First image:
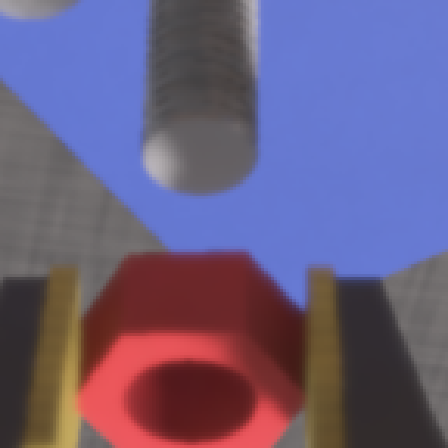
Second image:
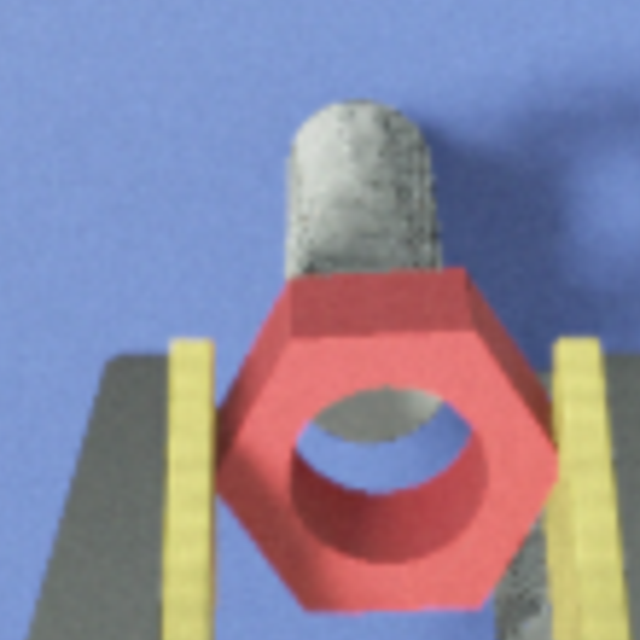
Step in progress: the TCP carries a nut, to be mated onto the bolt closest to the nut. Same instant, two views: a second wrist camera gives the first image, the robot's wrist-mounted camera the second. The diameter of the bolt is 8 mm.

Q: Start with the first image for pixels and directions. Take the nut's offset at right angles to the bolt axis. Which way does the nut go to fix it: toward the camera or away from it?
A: Toward the camera, 3.4 mm.
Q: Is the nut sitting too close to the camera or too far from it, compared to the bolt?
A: Too far
